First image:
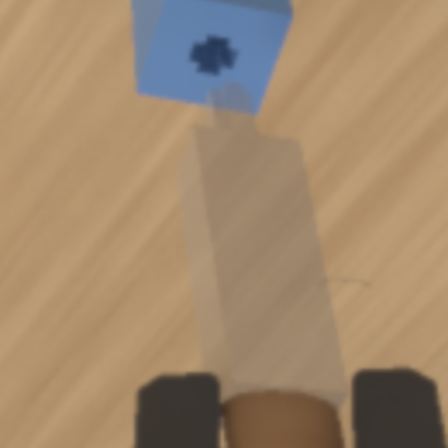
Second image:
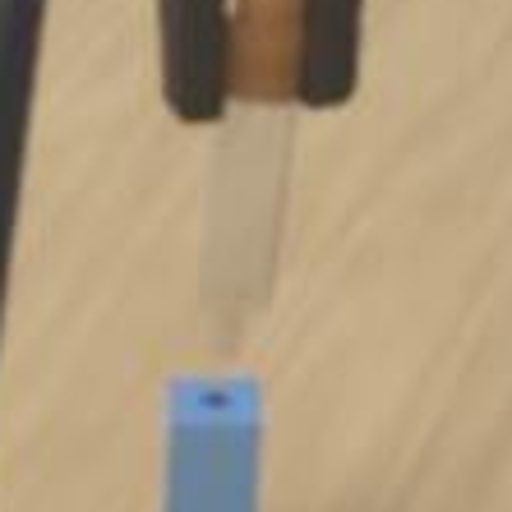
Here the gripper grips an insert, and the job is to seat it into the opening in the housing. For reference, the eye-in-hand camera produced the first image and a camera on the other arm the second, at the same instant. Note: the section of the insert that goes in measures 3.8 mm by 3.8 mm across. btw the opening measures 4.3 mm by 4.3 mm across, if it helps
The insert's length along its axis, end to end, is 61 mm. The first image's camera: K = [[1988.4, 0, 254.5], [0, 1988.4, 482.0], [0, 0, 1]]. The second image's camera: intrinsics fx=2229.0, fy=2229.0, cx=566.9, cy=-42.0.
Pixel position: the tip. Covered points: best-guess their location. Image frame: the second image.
(223, 351)
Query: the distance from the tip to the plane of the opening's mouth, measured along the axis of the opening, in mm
6.6 mm
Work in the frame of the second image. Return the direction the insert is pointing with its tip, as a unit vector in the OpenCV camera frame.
[-0.17, 0.93, 0.32]
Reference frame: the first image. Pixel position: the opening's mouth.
(213, 55)
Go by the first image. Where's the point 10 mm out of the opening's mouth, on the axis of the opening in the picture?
(220, 127)
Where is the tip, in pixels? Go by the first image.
(227, 97)
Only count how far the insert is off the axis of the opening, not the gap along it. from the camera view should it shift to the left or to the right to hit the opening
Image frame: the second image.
to the left
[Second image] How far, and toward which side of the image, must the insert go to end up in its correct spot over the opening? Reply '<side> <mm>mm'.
left 0.7mm
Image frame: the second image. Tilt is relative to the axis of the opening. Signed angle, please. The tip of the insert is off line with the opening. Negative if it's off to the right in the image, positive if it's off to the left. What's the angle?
3.9°
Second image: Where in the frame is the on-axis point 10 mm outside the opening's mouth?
(218, 330)
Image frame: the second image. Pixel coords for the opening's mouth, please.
(215, 400)
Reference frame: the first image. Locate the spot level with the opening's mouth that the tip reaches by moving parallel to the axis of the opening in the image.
(223, 50)
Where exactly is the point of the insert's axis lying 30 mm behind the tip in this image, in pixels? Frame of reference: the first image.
(270, 354)
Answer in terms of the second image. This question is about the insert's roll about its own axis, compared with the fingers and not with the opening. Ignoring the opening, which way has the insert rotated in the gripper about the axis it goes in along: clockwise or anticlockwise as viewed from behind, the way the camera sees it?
clockwise
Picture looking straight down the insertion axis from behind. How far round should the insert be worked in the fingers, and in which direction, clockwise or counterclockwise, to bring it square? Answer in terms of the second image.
17.5° counterclockwise
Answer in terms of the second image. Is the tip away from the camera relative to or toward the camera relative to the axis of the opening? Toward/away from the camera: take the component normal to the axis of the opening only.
away
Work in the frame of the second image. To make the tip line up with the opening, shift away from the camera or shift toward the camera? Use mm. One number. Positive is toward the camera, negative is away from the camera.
0.8
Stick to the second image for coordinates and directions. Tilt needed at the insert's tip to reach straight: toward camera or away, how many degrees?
Toward, 2.1°
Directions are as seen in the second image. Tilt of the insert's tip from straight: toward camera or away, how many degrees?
Away, 2.1°
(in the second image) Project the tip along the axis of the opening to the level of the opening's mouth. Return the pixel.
(220, 397)
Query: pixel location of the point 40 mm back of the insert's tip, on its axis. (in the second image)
(261, 64)
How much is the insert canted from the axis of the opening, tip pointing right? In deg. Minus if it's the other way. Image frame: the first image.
-2.8
